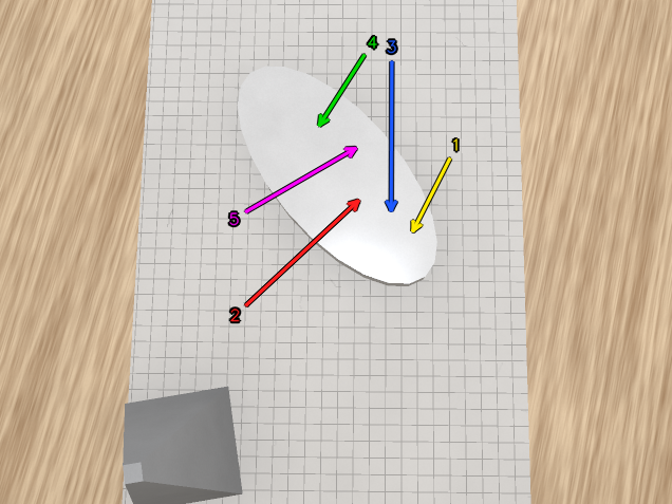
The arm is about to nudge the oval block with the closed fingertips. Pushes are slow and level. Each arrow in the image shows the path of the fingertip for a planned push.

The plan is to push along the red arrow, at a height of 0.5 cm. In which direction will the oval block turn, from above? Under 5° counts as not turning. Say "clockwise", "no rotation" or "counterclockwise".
counterclockwise
